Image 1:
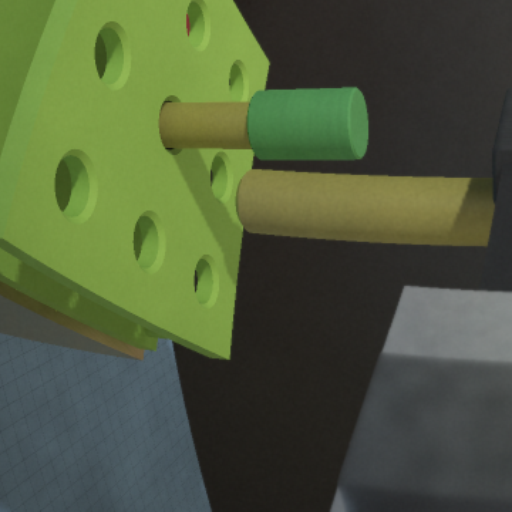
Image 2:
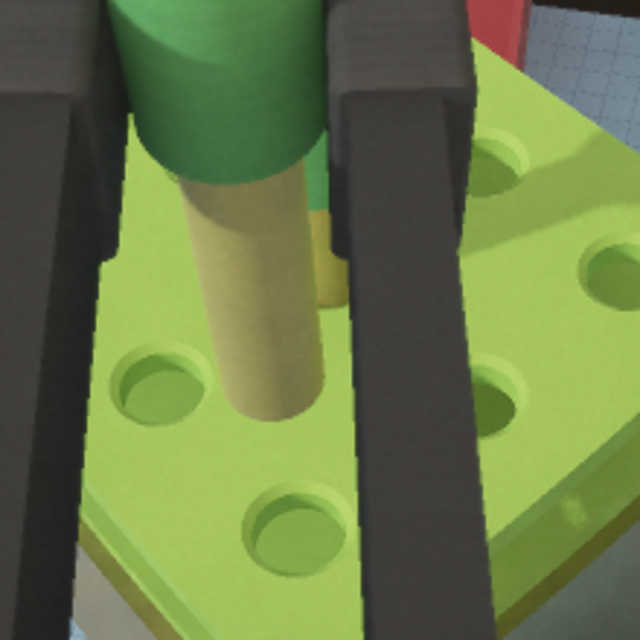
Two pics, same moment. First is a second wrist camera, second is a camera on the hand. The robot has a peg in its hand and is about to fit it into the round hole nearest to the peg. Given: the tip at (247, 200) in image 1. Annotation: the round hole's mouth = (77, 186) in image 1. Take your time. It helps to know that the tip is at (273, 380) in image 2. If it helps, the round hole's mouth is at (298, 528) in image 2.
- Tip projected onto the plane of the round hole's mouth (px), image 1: (75, 191)
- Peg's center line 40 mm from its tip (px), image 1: (478, 212)
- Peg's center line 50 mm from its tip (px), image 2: (227, 82)
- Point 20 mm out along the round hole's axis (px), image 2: (282, 453)
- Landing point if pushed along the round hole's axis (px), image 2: (303, 533)

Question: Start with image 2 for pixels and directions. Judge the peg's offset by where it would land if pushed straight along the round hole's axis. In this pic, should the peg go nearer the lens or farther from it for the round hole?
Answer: Farther

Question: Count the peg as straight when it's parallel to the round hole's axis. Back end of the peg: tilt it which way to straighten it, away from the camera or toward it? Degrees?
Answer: Away from the camera, 4°
